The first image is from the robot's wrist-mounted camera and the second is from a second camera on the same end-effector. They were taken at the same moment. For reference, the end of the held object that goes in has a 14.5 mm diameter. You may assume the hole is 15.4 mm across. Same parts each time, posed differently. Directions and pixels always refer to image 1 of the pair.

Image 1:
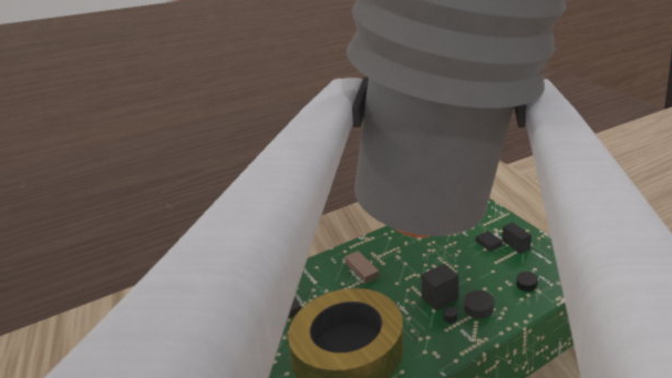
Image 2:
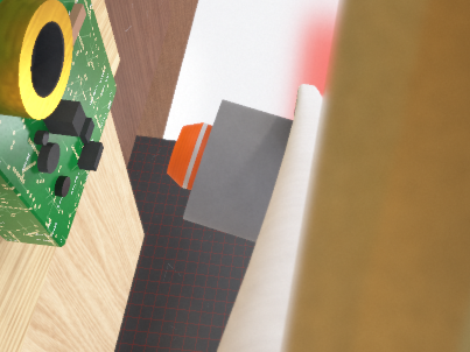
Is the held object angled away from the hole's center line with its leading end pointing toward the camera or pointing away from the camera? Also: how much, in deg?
Away, 2°
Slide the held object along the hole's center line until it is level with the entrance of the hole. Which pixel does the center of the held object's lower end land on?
[418, 328]

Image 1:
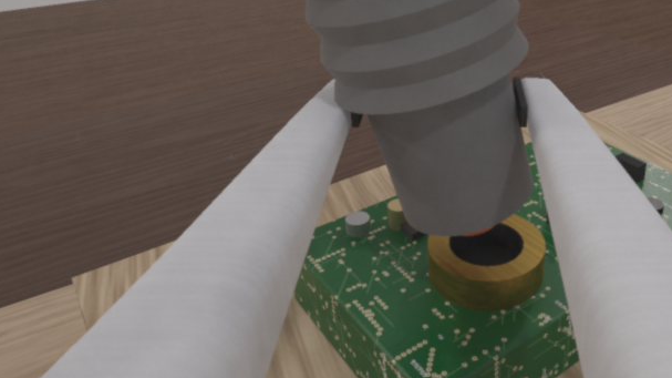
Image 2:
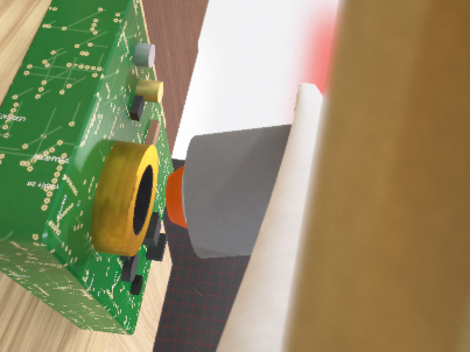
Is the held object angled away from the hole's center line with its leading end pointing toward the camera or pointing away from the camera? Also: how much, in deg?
Away, 1°
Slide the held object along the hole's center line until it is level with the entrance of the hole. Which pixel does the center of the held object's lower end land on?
[474, 247]

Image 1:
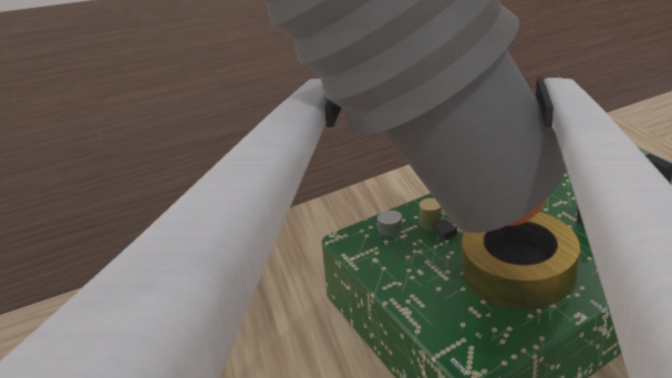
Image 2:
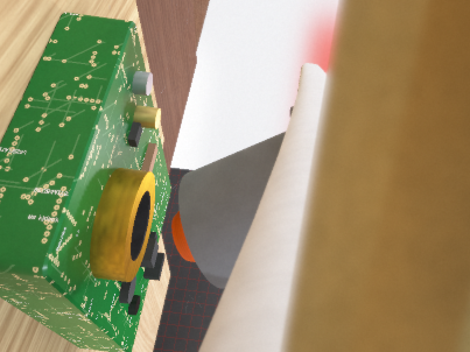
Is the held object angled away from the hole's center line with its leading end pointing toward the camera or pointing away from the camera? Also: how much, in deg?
Away, 4°
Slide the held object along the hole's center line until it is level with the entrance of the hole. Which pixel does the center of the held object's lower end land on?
[521, 249]

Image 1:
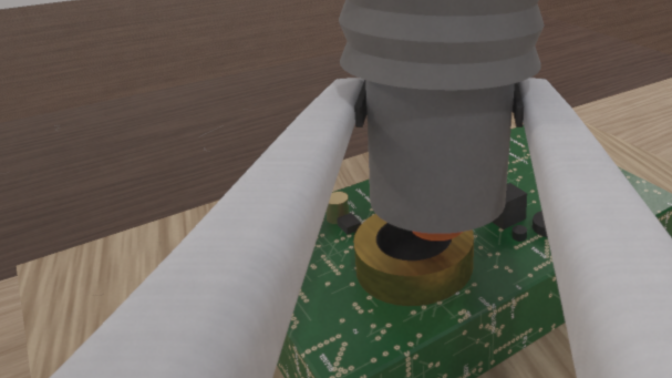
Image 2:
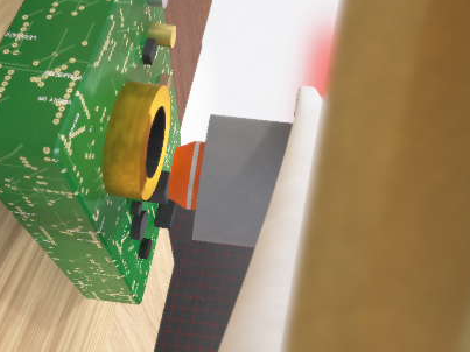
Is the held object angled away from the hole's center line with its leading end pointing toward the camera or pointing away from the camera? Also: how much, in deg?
Toward, 5°
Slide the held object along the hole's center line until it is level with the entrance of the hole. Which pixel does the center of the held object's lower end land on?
[437, 245]
